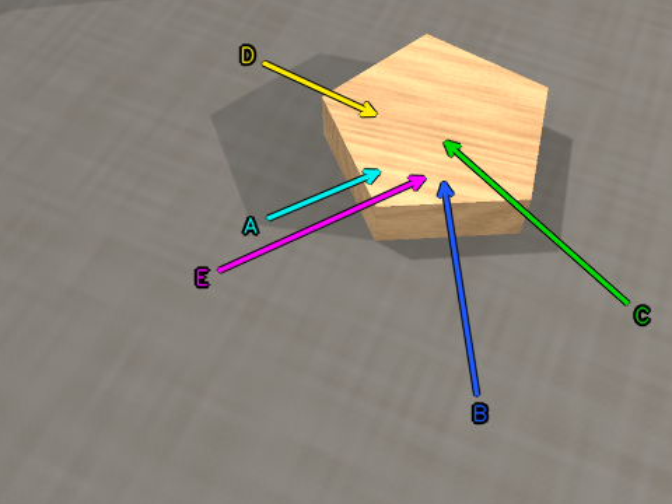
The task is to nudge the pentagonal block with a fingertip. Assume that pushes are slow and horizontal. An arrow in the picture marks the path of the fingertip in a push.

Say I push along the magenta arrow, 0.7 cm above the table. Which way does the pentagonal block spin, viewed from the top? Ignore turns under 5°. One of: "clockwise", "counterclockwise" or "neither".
counterclockwise
